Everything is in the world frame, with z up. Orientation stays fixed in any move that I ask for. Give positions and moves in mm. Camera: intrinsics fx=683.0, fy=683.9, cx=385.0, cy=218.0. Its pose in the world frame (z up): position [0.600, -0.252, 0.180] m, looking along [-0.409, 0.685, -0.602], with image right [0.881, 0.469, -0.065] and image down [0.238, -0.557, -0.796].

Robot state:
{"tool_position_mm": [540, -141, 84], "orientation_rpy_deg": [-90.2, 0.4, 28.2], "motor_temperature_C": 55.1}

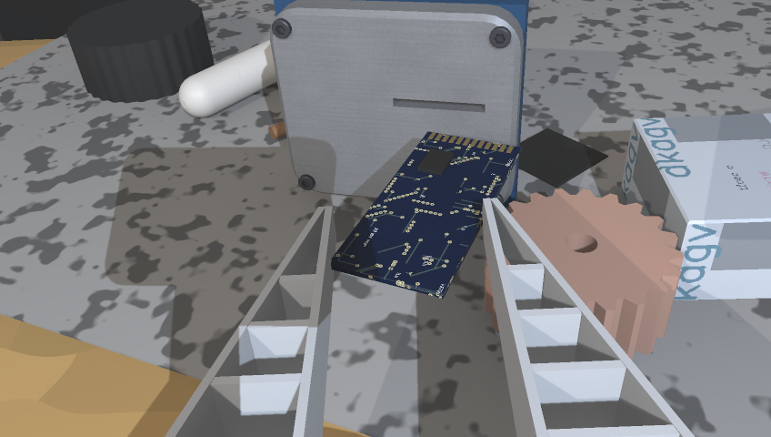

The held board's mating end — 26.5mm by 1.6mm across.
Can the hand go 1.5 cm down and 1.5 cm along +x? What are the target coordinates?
[555, -141, 69]

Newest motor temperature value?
55.1 C

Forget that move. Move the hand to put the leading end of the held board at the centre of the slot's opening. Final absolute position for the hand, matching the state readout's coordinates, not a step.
[523, -128, 85]
